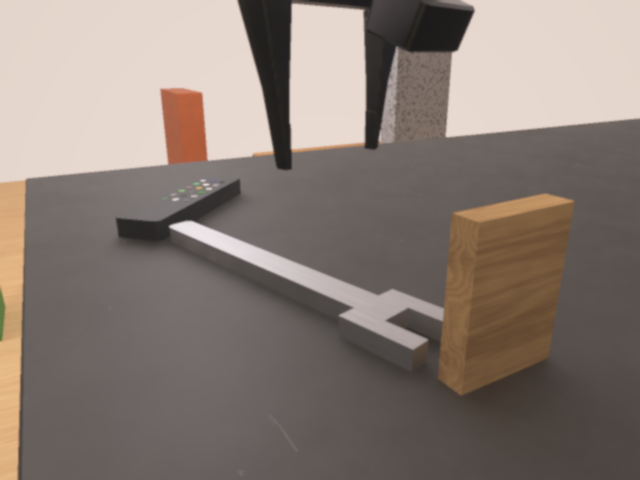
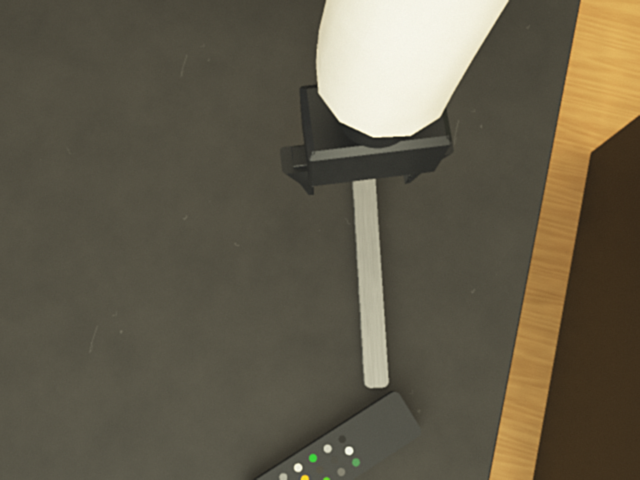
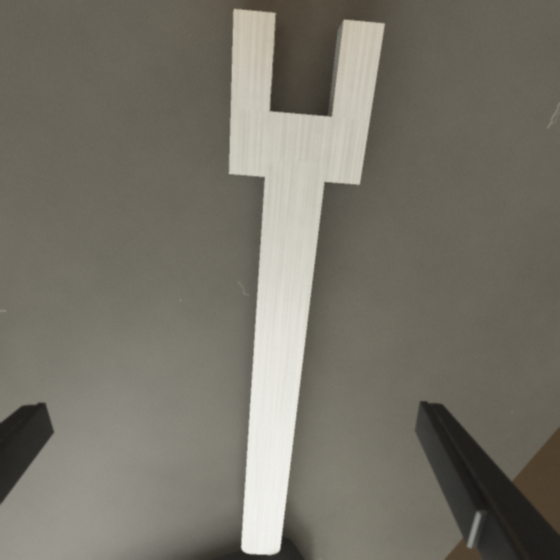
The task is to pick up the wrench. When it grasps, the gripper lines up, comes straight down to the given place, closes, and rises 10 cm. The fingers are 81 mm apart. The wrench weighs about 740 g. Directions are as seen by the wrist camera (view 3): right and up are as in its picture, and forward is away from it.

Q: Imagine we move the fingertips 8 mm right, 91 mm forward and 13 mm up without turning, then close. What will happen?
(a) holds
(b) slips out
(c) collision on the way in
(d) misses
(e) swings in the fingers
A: a

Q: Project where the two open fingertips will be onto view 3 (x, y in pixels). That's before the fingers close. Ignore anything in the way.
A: (188, 317) and (362, 317)

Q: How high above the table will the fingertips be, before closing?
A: 5 mm
